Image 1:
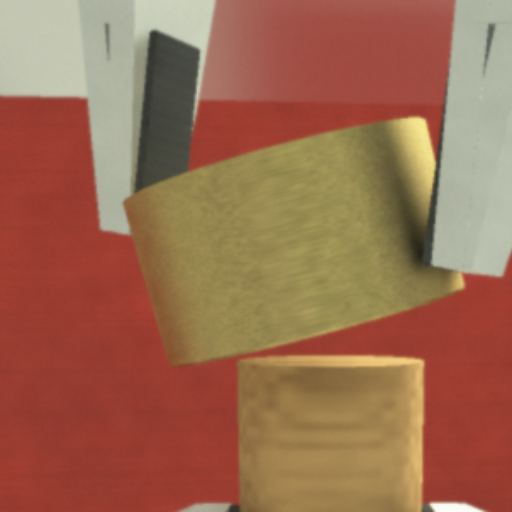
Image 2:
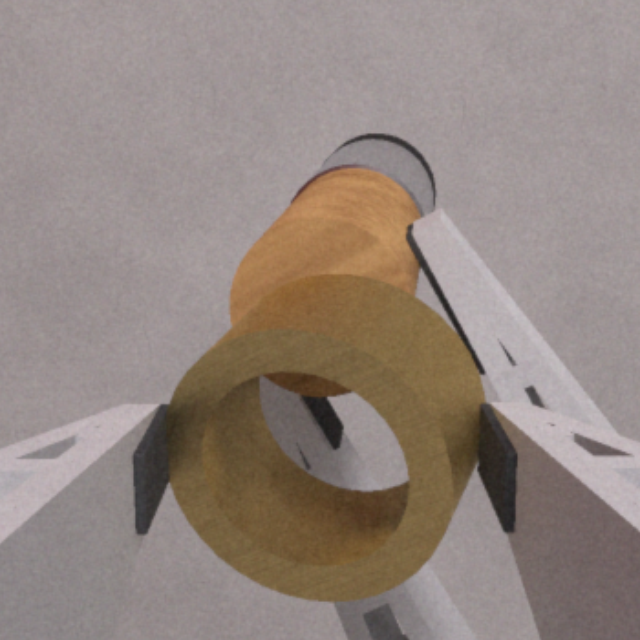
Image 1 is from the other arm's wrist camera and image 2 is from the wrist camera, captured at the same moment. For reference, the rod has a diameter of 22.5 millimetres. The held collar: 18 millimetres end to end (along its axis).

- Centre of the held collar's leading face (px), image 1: (316, 327)
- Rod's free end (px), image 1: (330, 360)
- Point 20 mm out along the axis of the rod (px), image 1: (330, 189)
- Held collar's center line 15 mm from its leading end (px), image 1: (281, 191)
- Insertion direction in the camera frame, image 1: [0.00, 0.98, 0.18]
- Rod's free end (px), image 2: (319, 309)
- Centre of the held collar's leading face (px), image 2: (351, 404)
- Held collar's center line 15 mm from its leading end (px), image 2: (311, 459)
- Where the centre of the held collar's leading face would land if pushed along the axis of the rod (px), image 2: (354, 393)
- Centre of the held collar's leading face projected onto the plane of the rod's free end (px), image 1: (317, 366)
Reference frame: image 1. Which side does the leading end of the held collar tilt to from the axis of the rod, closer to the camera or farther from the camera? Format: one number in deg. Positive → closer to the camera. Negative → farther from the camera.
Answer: -1.1
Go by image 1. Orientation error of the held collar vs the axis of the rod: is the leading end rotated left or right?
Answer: Right
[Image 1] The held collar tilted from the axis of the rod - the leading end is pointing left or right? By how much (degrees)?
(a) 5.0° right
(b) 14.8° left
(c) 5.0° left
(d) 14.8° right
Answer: d
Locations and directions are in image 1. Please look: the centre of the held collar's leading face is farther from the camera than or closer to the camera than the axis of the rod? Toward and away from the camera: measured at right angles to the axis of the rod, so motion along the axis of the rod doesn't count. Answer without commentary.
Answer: Closer
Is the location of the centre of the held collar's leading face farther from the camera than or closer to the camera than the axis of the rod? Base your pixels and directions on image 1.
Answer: Closer
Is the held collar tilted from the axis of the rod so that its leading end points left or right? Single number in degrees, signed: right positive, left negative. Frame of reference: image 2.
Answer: +8.7
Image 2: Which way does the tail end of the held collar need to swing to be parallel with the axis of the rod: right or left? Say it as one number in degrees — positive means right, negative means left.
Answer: +8.7
